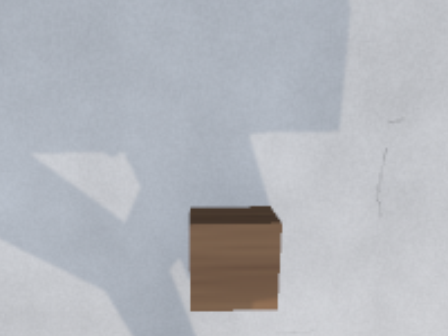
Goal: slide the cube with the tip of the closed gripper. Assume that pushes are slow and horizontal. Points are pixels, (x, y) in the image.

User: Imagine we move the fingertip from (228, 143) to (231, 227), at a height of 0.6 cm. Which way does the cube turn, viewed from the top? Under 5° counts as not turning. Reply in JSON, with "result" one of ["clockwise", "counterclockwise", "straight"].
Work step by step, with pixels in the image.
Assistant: In the image, it goes mostly down.
The center of mass is at (231, 256). Projected to the push's height, it's at (230, 252).
The push's line passes through the center of mass.
Pushing down, through the center of mass, slides it with almost no turn.
Answer: {"result": "straight"}
